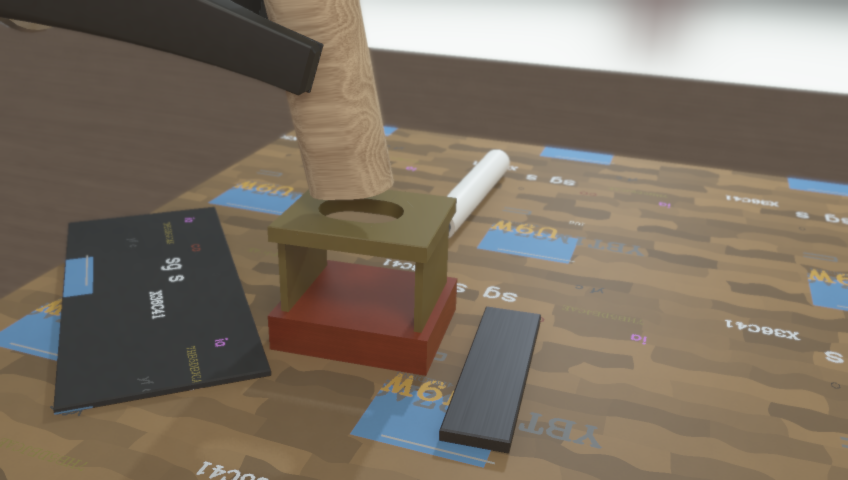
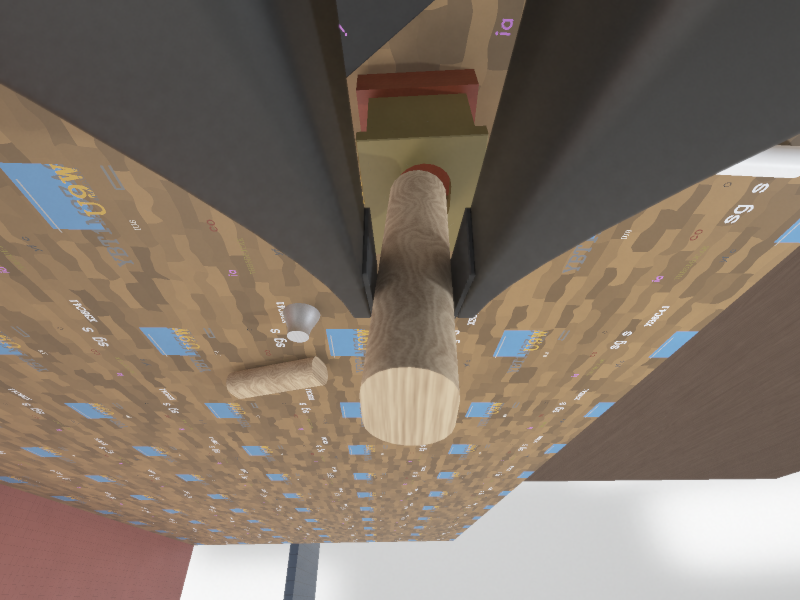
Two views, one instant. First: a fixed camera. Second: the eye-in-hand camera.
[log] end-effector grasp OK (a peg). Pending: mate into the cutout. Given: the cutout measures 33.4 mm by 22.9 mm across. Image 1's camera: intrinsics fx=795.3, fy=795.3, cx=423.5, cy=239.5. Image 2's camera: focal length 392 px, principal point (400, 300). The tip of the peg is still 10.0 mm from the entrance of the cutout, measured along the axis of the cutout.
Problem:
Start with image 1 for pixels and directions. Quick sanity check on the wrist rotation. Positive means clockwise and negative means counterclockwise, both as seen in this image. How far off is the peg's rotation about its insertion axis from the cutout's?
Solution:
2°

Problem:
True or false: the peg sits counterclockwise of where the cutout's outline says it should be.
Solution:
False.

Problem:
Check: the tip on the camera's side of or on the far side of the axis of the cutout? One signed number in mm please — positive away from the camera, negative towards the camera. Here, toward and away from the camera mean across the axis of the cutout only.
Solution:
-2.0

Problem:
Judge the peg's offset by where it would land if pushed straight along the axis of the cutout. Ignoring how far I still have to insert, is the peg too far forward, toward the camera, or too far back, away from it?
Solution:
It's too far forward.

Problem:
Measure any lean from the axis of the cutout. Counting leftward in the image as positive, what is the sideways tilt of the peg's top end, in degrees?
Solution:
10°

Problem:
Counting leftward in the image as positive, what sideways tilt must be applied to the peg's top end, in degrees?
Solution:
-10°

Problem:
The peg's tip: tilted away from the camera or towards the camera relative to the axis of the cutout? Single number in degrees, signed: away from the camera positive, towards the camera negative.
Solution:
0
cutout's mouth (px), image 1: (361, 209)
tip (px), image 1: (351, 187)
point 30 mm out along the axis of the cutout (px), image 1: (360, 134)
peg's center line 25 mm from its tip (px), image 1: (338, 124)
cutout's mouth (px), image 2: (423, 198)
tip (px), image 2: (417, 209)
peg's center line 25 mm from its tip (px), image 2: (415, 244)
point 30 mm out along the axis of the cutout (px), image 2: (427, 248)
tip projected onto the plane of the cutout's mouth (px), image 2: (416, 193)
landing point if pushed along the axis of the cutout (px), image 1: (351, 211)
